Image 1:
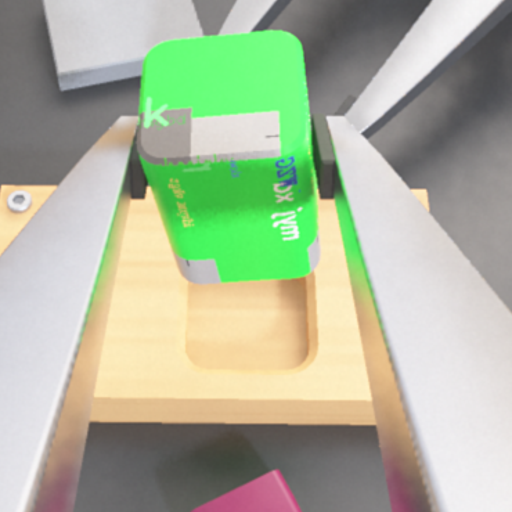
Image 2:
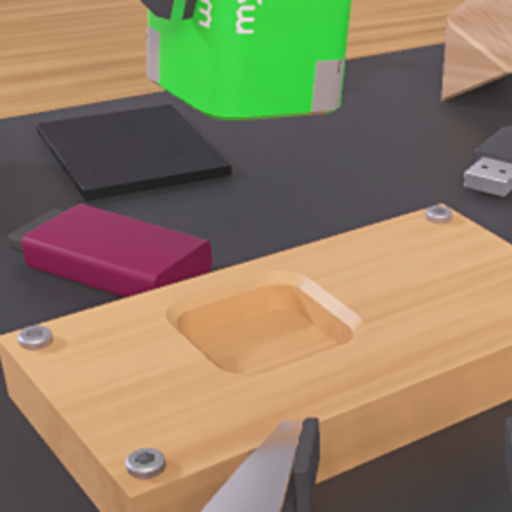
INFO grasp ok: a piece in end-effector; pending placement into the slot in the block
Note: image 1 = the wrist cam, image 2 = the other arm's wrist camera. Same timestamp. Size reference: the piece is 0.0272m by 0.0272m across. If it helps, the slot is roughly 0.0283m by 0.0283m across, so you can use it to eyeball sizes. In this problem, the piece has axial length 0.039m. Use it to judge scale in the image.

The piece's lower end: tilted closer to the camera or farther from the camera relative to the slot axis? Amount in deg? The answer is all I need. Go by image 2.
Closer, 4°
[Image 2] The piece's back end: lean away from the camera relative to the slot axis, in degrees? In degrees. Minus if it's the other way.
4
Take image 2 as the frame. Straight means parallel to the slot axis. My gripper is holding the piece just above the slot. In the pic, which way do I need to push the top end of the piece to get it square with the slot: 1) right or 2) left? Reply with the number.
2
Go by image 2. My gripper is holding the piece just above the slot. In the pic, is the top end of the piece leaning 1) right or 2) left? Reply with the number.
1
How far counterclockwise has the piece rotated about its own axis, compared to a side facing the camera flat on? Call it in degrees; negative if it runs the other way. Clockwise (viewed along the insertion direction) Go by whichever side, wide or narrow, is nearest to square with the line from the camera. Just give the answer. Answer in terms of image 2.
32
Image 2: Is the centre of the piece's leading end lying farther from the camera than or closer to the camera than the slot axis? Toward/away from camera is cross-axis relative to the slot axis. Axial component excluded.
Farther
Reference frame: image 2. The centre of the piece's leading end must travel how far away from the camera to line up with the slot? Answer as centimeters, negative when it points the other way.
-0.42
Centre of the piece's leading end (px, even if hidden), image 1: (248, 221)
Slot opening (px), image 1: (247, 309)
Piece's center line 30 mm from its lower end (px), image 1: (227, 125)
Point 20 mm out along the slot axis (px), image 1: (248, 264)
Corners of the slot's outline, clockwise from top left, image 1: (188, 255), (306, 256), (310, 366), (183, 365)
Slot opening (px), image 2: (264, 318)
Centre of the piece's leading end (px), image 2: (243, 93)
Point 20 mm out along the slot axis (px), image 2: (260, 226)
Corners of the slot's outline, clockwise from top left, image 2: (165, 308), (287, 270), (365, 329), (238, 375)
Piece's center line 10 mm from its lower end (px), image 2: (246, 35)
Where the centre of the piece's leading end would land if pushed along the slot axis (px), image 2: (253, 308)
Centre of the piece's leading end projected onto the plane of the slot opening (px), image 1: (246, 327)
